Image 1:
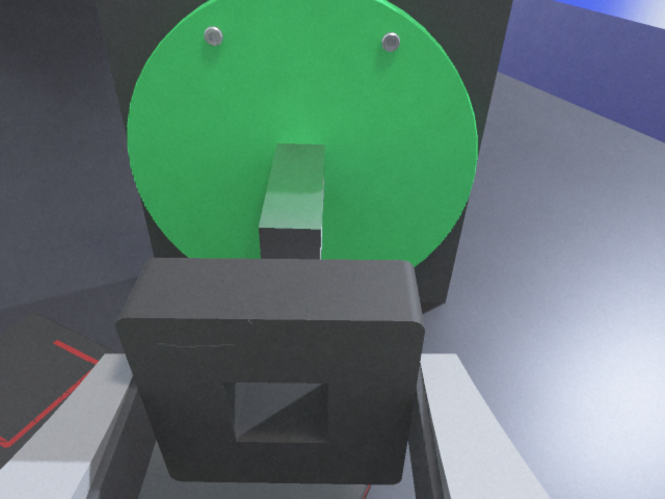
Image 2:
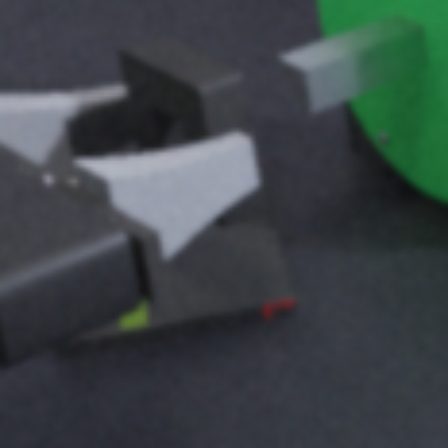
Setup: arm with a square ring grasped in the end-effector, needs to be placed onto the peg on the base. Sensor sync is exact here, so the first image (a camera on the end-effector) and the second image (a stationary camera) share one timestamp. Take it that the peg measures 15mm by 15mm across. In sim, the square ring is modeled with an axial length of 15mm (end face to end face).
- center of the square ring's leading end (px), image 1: (286, 350)
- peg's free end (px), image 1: (290, 253)
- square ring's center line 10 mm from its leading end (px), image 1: (281, 391)
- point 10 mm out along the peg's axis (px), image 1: (287, 279)
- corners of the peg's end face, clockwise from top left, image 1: (258, 227), (321, 229), (320, 277), (261, 275)
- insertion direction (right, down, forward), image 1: [0.01, -0.60, 0.80]
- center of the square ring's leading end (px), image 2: (214, 122)
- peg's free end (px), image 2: (295, 85)
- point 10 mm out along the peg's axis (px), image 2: (268, 95)
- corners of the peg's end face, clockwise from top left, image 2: (278, 57), (306, 70), (312, 113), (285, 99)
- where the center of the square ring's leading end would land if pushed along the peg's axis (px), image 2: (298, 89)
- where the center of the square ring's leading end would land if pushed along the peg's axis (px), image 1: (295, 257)
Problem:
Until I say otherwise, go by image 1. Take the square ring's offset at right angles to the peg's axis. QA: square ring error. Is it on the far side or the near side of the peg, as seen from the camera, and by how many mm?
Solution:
Far side, 1.1 mm
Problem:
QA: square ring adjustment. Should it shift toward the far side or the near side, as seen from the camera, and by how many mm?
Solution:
Near side, 1.1 mm
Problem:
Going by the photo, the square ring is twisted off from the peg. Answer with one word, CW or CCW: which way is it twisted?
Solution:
CCW
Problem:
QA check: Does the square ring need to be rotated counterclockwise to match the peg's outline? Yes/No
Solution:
No
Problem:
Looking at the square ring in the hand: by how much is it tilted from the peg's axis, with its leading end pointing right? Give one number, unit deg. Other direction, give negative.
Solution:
1
